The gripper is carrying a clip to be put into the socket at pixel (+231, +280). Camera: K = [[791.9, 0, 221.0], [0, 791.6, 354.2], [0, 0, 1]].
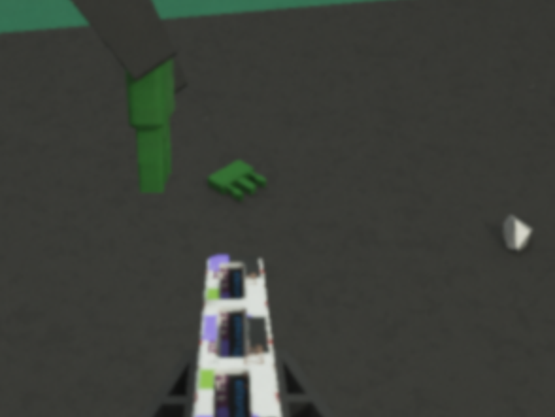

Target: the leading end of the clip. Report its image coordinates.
(156, 181)
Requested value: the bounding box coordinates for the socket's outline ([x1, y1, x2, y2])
[217, 262, 246, 299]
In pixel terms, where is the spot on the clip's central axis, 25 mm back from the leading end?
(151, 85)
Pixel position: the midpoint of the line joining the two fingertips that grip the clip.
(164, 82)
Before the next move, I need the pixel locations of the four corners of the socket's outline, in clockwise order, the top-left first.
(219, 263), (244, 262), (246, 299), (217, 299)
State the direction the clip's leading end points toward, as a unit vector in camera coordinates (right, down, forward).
[0.02, 0.92, 0.40]
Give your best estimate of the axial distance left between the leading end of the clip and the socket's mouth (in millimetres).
27.1 mm
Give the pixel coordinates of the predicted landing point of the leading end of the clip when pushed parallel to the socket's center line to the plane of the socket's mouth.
(161, 275)
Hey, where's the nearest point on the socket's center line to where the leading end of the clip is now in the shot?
(230, 184)
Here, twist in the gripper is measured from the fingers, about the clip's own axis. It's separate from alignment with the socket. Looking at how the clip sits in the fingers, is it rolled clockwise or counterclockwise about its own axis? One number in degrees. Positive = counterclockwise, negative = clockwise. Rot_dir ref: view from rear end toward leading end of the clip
0
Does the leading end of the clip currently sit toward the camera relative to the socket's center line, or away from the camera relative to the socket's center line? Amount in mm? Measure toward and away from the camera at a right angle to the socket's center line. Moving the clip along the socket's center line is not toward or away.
away, 6.4 mm
